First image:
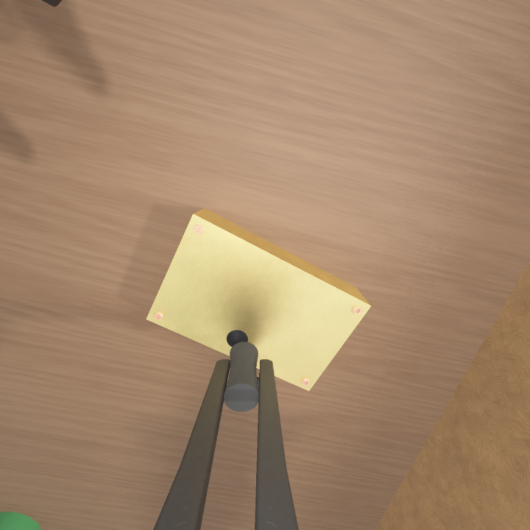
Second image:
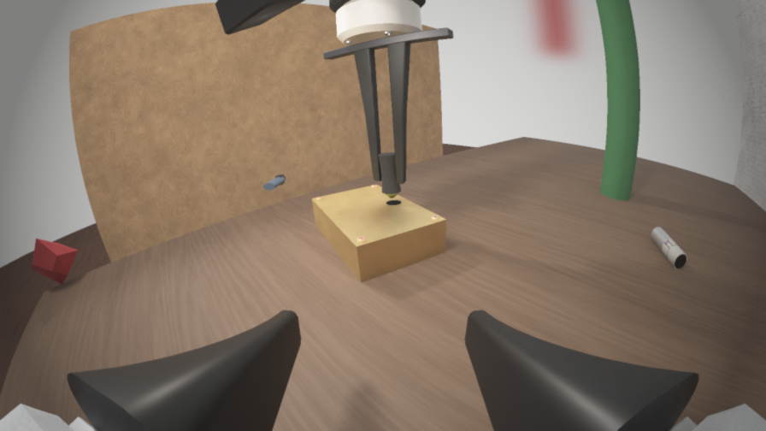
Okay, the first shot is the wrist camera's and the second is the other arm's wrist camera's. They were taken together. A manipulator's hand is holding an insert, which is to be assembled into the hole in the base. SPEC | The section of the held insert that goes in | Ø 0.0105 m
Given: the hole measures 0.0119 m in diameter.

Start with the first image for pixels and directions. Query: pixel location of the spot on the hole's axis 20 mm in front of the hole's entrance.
(233, 362)

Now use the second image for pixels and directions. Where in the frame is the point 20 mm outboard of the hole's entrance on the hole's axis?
(392, 178)

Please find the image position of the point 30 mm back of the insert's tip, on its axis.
(388, 161)

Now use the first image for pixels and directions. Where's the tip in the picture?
(244, 348)

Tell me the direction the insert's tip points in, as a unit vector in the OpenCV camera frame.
[-0.04, -0.32, 0.95]

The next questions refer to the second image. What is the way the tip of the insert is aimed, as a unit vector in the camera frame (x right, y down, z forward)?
[0.09, 0.93, 0.36]

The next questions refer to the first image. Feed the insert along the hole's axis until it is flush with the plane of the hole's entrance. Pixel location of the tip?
(244, 345)

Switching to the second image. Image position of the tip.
(392, 197)

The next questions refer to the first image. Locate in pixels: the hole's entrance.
(237, 339)

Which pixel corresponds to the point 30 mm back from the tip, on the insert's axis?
(242, 388)

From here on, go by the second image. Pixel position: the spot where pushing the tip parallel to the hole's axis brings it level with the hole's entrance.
(392, 200)

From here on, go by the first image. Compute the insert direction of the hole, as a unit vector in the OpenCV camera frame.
[0.00, -0.31, 0.95]

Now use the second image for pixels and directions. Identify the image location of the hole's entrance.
(393, 202)

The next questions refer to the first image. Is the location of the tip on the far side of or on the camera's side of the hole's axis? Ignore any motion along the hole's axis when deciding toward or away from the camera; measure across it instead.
far side
